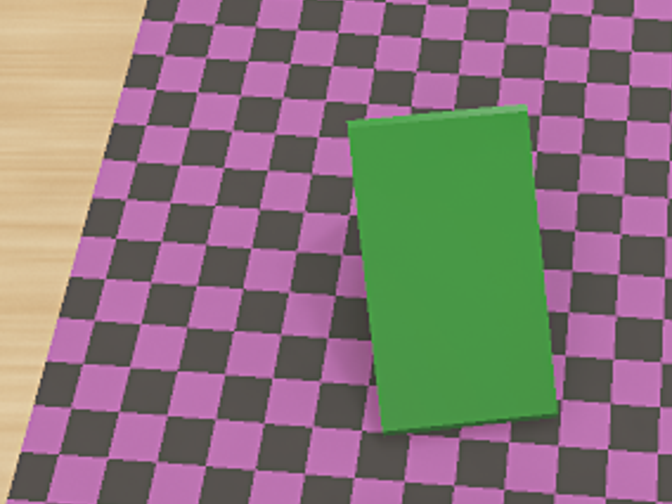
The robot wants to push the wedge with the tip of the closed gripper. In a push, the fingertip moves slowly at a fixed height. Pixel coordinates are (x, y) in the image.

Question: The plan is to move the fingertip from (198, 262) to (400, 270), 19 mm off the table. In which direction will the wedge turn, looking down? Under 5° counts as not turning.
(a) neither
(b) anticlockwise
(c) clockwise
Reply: b
